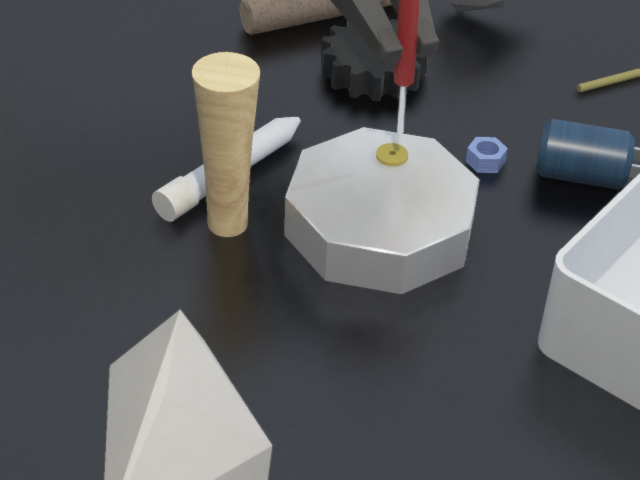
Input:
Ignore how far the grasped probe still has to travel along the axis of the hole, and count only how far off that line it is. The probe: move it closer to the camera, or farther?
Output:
Farther
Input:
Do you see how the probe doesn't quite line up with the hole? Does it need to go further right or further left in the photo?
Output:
It needs to go further left.
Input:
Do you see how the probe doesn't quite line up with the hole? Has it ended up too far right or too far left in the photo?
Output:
It's ended up too far right.
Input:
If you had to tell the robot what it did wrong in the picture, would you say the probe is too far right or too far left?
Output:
I'd say it's too far right.
